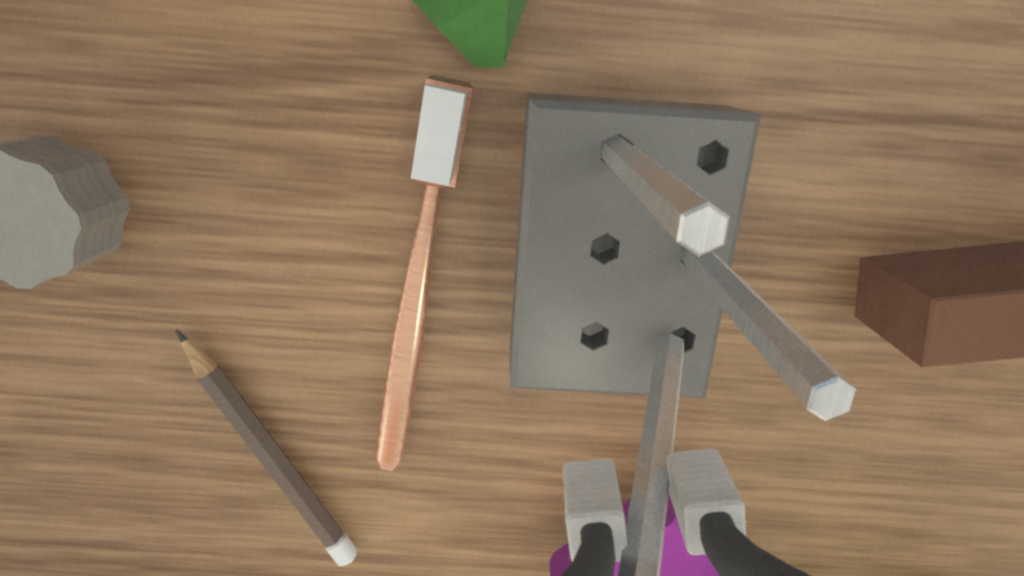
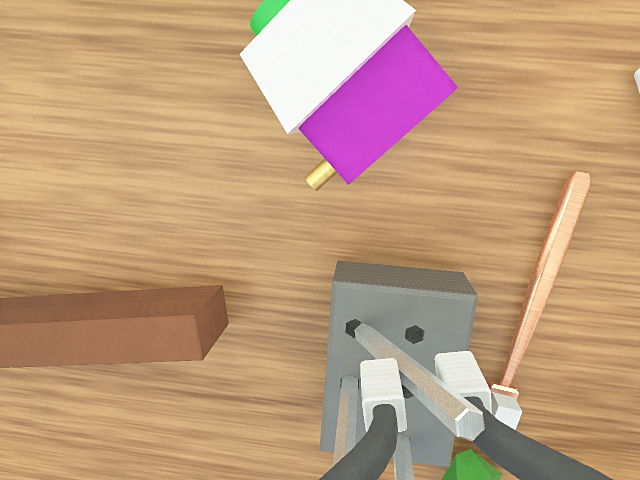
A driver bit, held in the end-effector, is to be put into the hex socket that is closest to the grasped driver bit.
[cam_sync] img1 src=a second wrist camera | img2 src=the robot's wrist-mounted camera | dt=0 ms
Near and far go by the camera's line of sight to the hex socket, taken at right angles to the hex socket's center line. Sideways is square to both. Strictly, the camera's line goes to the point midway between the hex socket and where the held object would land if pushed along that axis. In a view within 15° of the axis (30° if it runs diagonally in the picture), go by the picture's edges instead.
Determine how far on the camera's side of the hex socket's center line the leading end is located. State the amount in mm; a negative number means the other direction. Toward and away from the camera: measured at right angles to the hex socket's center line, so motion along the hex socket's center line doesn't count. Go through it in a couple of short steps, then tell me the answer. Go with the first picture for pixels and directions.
The first picture: leading end at (671, 343), hex socket at (681, 341)
The second picture: leading end at (362, 332), hex socket at (354, 328)
Let g be the gap along the axis, d the offset away from the first picture's camera, and s the offset to the right in the first picture
s ≈ -2.3 mm
In the first picture it looks -0.6 mm out along the axis: 0.49 g + 0.87 d + 0.01 s = -0.6
In the second picture it looks 0.9 mm out along the axis: 0.43 g - 0.75 d + 0.51 s = 0.9
Solving: g = 1.8 mm, d = -1.7 mm
=> 1.7
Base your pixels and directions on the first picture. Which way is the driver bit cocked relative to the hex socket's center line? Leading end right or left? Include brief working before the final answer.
Leading end at (671, 343)
50 mm back along its center line: (646, 521)
If it were straight, that would be at (749, 483)
The difference has a component of 110.3 px left
At about 6.17 px/mm, that's 110.3 / 6.17 = 17.9 mm
Its tail end leans asin(17.9 / 50) = 21° that way, so its leading end points right
=> Right
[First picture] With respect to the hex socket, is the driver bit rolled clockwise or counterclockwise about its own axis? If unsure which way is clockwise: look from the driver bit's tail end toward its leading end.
Counterclockwise
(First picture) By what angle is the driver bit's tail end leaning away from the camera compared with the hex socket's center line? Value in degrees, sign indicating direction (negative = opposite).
1
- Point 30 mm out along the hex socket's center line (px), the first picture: (721, 409)
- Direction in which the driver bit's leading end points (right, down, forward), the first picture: [0.29, -0.52, 0.80]
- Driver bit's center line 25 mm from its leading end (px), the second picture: (387, 353)
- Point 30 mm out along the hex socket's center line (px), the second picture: (351, 376)
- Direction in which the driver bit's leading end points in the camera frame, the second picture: [-0.20, -0.03, 0.98]
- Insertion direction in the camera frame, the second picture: [0.10, -0.24, 0.97]
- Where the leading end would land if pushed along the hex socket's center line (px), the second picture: (362, 329)
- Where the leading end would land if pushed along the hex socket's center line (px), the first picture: (669, 340)
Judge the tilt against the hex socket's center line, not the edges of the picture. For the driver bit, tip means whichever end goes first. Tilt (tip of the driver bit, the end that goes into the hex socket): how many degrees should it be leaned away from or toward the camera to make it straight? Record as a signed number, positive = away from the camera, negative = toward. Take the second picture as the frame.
-13°
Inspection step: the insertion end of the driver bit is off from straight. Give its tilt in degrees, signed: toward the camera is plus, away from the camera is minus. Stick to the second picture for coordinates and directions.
-13°
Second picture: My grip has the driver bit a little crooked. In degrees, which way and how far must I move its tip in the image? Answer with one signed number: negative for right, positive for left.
-17°
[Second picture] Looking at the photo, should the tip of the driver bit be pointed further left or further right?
It should be pointed further right.
